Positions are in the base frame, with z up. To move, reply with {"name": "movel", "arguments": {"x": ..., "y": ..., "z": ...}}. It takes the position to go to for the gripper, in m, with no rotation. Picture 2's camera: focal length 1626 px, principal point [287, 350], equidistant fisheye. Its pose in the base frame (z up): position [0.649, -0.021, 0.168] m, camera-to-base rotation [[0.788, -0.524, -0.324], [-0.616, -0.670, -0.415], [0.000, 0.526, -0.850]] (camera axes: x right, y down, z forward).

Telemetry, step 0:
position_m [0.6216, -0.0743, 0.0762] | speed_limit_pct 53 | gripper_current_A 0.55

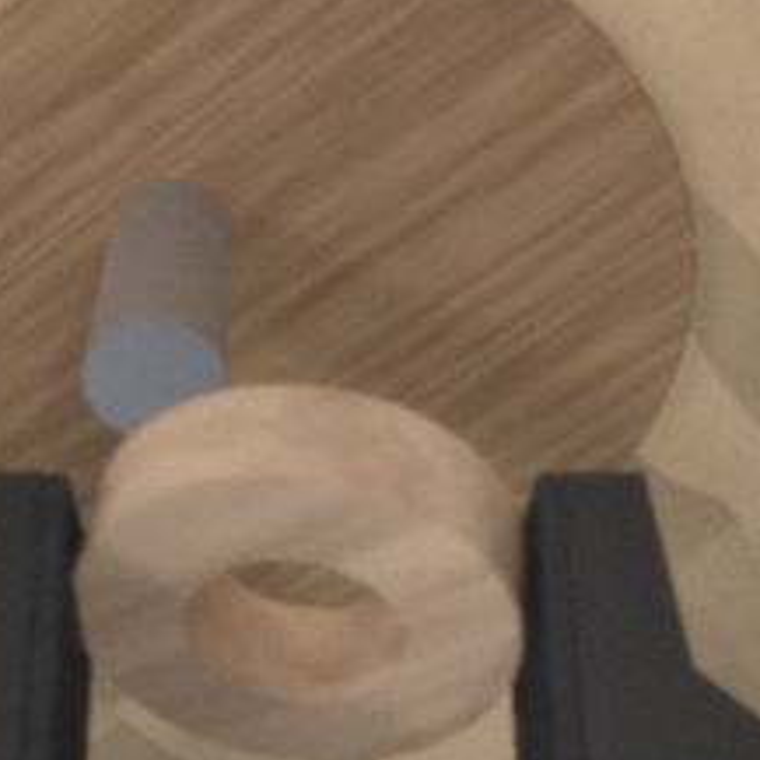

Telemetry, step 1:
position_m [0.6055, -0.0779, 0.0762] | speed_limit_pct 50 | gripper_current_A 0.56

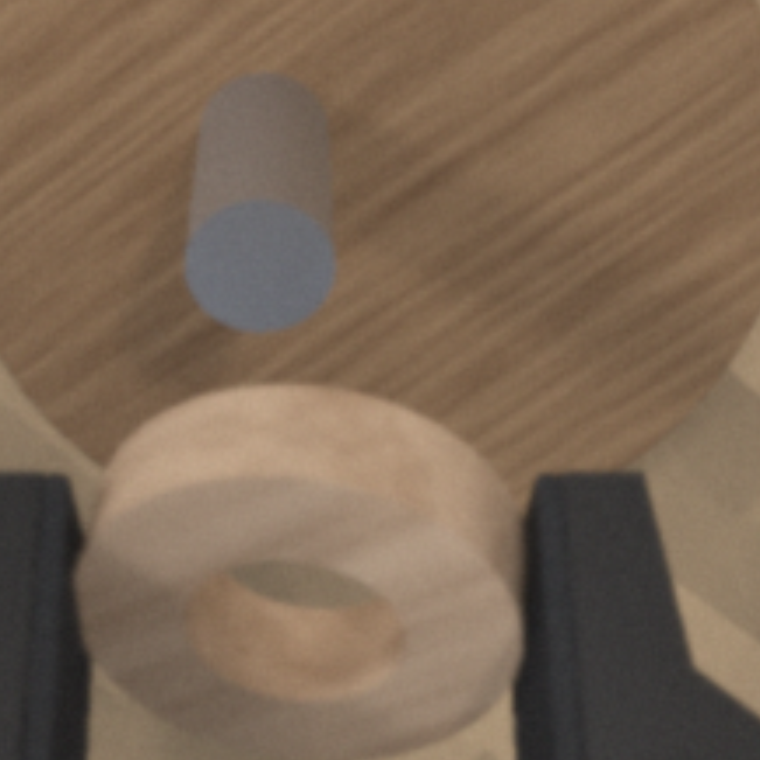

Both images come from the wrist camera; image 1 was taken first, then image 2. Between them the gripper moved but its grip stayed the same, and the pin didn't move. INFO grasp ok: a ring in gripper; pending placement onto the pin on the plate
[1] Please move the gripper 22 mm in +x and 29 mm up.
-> {"name": "movel", "arguments": {"x": 0.6275, "y": -0.0779, "z": 0.1052}}
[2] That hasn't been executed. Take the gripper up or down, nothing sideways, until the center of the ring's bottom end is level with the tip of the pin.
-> {"name": "movel", "arguments": {"x": 0.6055, "y": -0.0779, "z": 0.0344}}
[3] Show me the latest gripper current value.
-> 0.56 A
